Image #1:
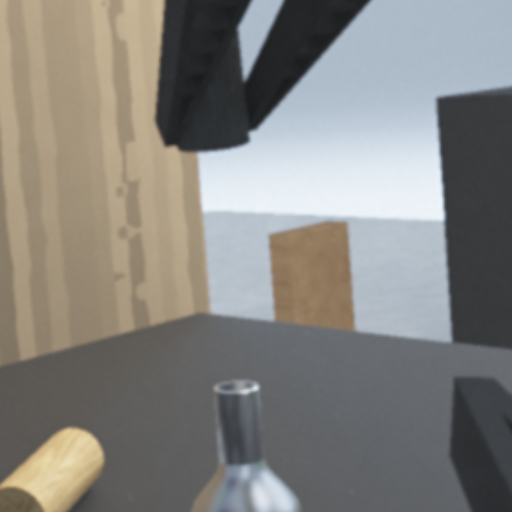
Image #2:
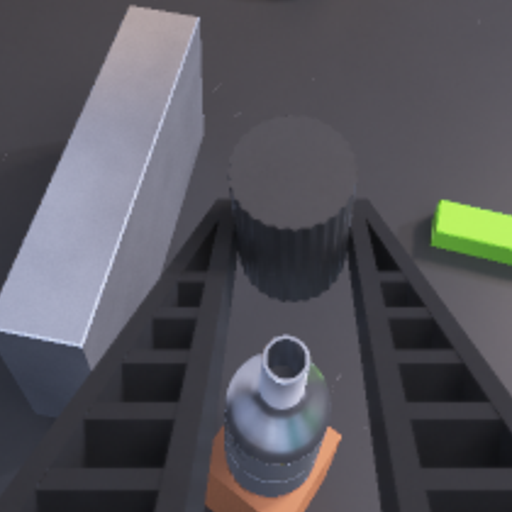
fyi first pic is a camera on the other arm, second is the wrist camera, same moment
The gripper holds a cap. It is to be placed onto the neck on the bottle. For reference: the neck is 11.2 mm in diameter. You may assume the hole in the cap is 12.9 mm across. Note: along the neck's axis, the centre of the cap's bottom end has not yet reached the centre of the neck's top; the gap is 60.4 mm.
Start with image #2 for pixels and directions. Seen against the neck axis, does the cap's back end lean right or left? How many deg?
Left, 3°
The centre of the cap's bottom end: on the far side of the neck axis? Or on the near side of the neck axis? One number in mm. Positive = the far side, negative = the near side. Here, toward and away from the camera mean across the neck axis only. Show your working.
Image #2: lower end at (292, 250), neck at (286, 358)
Image #1: lower end at (213, 145), neck at (236, 386)
Let g be the gap along the axis, d the offset away from image #2's camera, and s the offset to the right in image #2
s ≈ -2.1 mm
In image #2 it looks 16.7 mm out along the axis: 0.35 g + 0.94 d + 0.02 s = 16.7
In image #1 it looks 57.4 mm out along the axis: 0.97 g + 0.24 d + 0.07 s = 57.4
Solving: g = 60.5 mm, d = -4.7 mm
Answer: -4.7
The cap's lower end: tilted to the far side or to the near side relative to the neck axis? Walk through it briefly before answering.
If it were straight, the cap would be seen about 28° from end-on
It's seen about 23° from end-on
Its back end leans 28 - 23 = 5° to the near side, so its lower end points to the far side
Answer: Far side
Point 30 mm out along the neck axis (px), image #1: (226, 266)
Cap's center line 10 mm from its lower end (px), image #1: (209, 104)
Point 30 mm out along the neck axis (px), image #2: (295, 303)
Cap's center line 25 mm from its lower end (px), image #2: (292, 178)
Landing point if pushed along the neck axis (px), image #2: (273, 376)
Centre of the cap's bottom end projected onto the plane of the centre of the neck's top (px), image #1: (232, 391)
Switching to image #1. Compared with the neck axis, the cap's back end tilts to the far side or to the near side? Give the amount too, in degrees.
Near side, 6°
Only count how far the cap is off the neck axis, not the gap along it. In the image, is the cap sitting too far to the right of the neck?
No
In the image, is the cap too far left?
Yes
